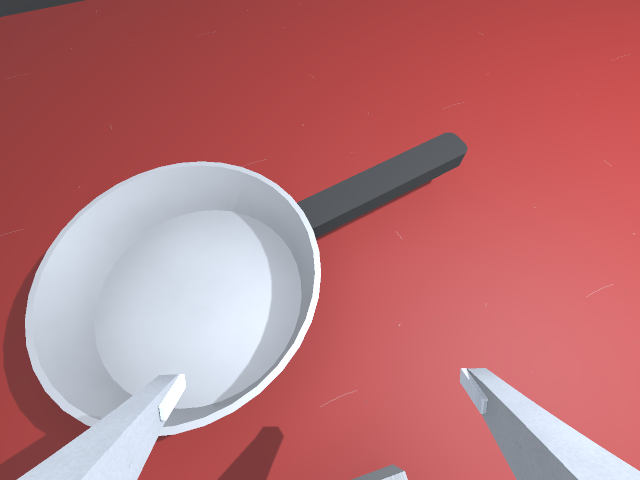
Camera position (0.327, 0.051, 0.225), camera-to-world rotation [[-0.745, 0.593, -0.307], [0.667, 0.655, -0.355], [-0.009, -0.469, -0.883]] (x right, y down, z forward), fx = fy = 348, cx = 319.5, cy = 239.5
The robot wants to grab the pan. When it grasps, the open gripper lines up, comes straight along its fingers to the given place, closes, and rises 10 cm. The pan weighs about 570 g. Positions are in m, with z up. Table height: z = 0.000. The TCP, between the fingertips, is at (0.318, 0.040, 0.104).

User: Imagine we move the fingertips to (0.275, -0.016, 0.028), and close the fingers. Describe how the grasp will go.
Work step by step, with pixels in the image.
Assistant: Open fingertips: (241, 270) and (386, 267)
Their height above the table: 0.028 m
Way in: clear.
The fingers overlap it by 0.021 m from their tips.
Width at the pads: 0.006 m
Once gripped, the pads press on it about 15° from head-on.
Weight: about 570 g
Center of mass: (207, 283)
That's more twist than the pads can resist.
Answer: It swings in the fingers, since they grip too far from its center of mass.
